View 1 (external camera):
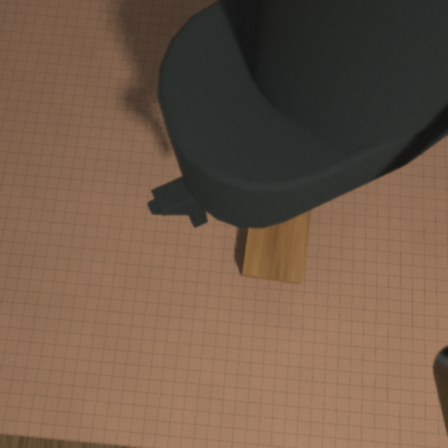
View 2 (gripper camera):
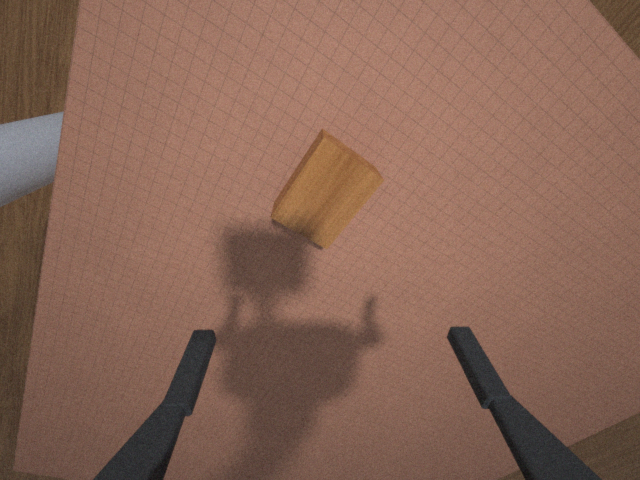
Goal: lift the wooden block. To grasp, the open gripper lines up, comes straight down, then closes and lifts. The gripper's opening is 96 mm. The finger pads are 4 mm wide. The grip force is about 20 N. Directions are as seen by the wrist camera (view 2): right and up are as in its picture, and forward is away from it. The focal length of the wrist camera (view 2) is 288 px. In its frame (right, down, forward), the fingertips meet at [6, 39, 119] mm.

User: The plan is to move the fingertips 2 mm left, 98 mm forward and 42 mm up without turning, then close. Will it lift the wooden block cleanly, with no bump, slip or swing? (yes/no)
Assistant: no
